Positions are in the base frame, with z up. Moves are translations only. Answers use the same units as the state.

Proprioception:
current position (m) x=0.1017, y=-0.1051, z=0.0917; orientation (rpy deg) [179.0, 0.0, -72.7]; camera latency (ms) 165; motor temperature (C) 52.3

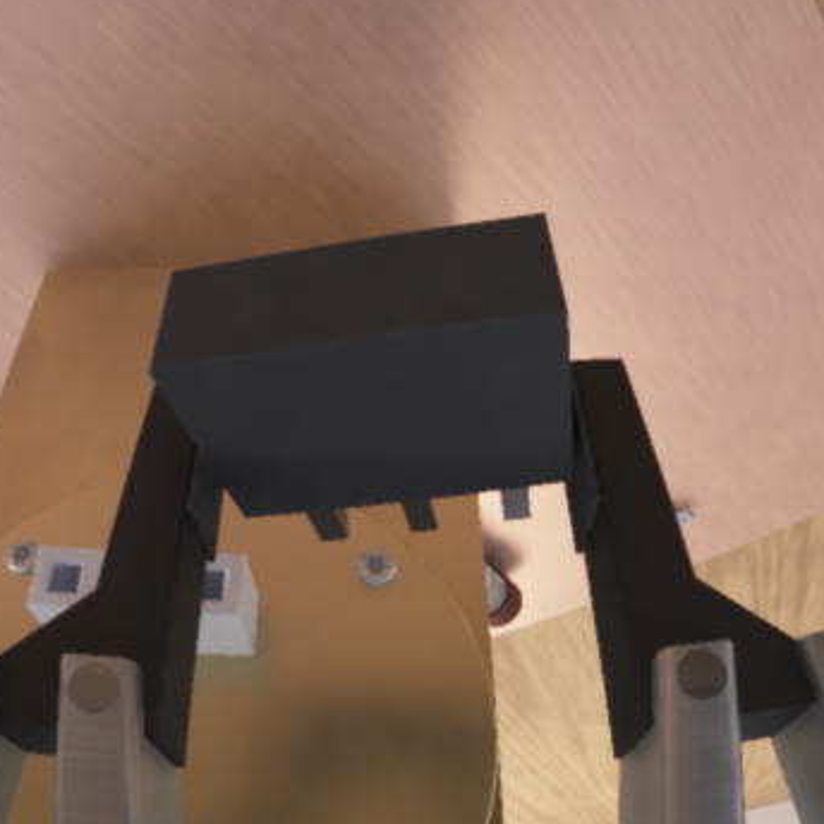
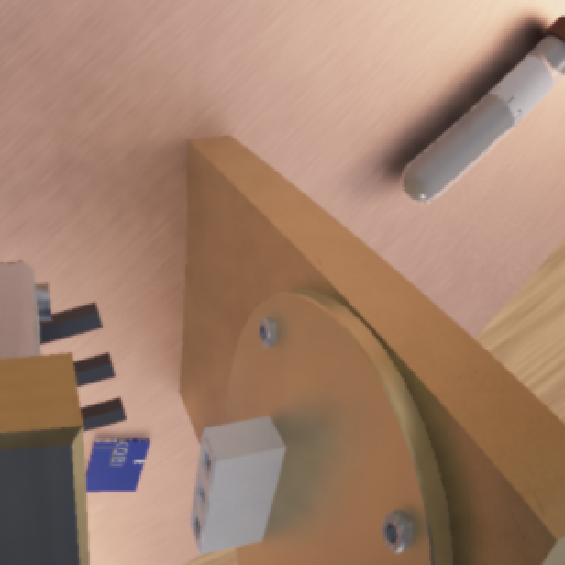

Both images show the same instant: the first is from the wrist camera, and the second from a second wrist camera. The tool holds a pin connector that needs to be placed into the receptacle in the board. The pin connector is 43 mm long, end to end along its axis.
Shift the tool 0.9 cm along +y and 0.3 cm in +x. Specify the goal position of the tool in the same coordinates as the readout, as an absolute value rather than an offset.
x=0.1047, y=-0.0961, z=0.0917
